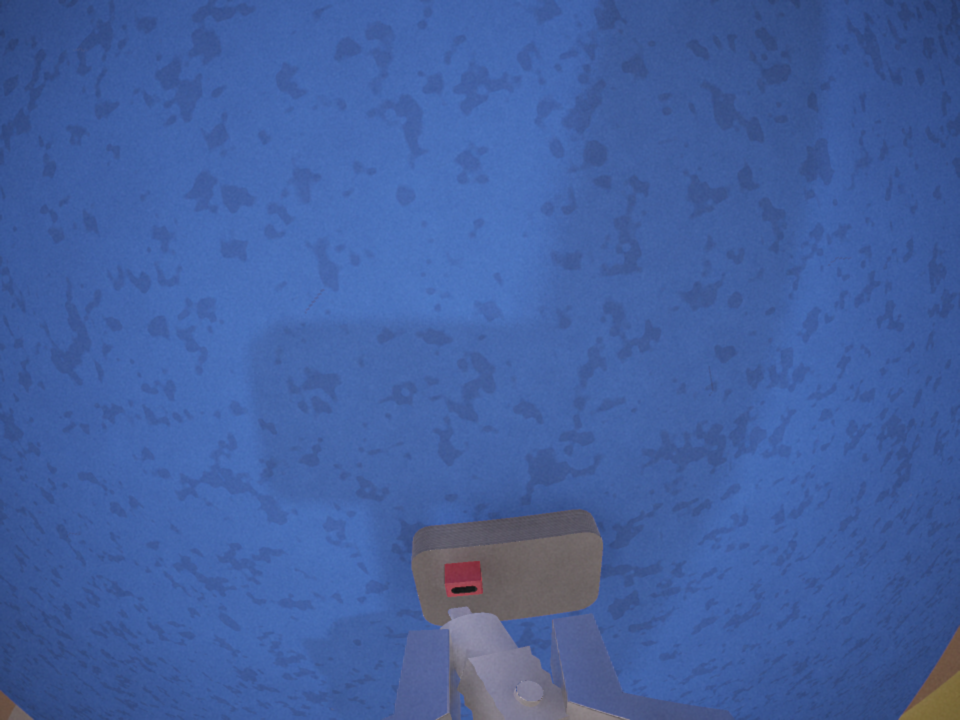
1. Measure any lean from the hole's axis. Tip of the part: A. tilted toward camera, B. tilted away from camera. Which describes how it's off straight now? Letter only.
B
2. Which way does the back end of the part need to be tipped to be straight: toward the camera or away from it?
The back end needs to be tipped away from the camera.
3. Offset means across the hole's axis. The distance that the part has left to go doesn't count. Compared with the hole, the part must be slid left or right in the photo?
Right
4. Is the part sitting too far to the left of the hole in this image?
Yes
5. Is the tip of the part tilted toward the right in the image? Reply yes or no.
no
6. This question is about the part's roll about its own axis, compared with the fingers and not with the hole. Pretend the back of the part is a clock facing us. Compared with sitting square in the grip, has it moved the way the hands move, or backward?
It has moved the way the hands move, 19.6°.
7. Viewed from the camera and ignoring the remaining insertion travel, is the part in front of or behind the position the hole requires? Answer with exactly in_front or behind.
behind
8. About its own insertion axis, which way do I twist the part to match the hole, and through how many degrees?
Counterclockwise, through 19.5 degrees.
